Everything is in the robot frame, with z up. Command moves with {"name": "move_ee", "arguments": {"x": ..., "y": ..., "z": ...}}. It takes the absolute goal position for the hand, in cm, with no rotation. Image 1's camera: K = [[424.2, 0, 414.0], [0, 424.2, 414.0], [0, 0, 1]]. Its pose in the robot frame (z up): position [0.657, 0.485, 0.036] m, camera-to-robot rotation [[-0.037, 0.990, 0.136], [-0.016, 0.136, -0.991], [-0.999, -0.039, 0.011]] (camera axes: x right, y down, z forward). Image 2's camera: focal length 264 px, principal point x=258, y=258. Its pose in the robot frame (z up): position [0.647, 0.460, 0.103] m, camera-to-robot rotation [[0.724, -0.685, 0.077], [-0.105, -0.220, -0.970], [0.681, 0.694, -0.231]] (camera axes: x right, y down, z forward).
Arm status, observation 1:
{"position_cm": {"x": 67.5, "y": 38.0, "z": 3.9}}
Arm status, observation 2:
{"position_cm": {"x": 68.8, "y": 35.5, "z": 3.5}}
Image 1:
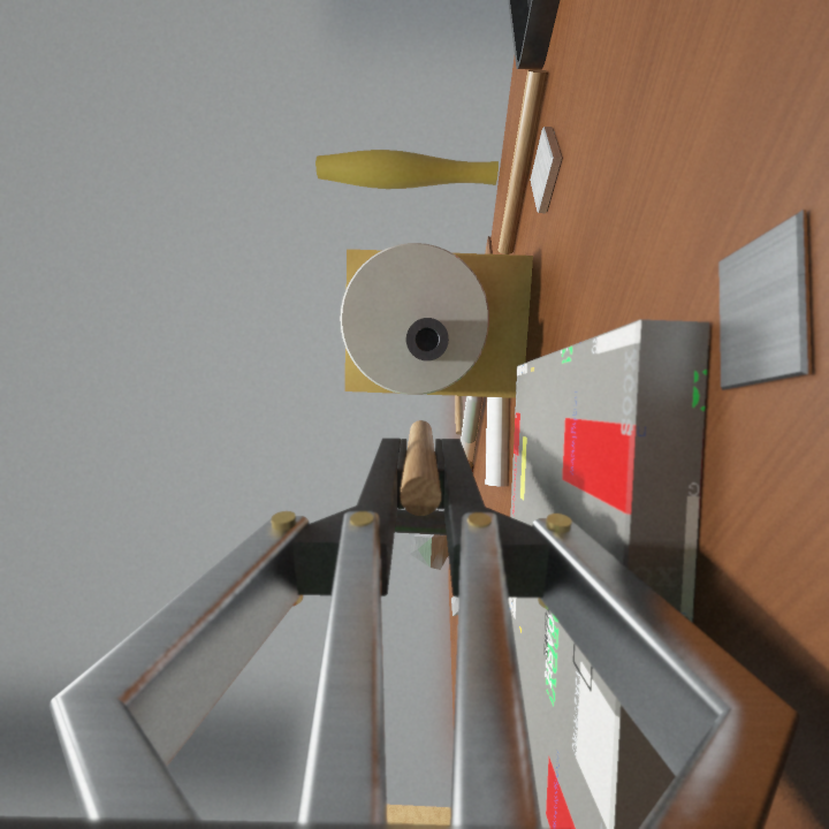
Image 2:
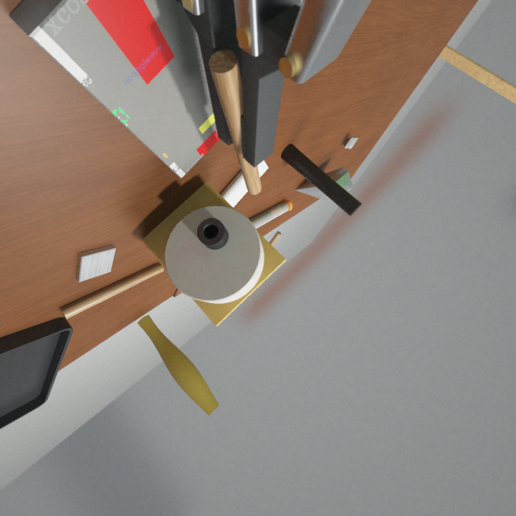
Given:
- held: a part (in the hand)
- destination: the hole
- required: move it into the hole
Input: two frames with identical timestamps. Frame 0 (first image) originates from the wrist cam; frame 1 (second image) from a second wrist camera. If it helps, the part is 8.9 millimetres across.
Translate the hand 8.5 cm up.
{"name": "move_ee", "arguments": {"x": 68.8, "y": 35.5, "z": 12.0}}
